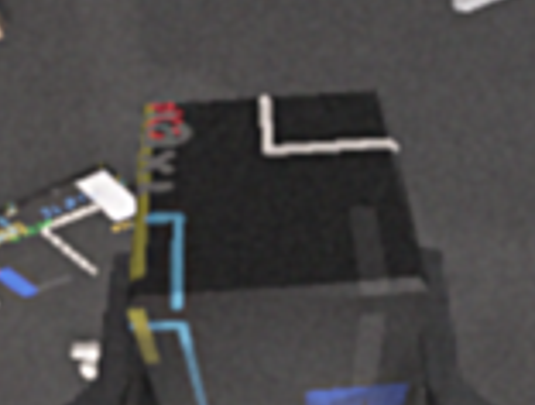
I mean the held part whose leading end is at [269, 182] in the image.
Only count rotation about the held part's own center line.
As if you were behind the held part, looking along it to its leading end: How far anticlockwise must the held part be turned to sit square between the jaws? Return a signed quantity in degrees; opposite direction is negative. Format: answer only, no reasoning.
4
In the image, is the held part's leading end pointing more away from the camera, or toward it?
toward
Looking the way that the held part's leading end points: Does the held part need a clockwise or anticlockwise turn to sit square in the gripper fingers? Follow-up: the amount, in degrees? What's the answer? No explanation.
4° anticlockwise
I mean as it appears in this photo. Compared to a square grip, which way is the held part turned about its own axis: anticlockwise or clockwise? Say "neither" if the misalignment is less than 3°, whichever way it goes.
anticlockwise
